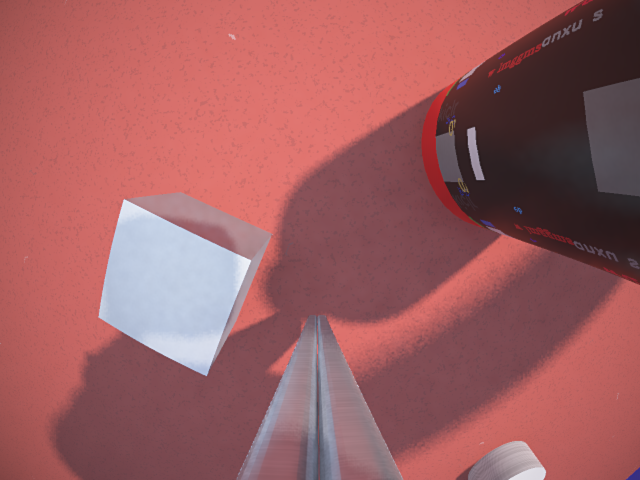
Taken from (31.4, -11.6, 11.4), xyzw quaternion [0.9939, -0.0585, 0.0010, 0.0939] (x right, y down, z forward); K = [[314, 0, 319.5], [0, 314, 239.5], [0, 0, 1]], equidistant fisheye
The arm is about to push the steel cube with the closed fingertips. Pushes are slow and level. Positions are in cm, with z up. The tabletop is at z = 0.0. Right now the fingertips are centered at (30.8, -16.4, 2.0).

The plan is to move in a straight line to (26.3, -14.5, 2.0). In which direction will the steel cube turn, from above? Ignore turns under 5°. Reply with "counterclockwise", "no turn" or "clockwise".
clockwise
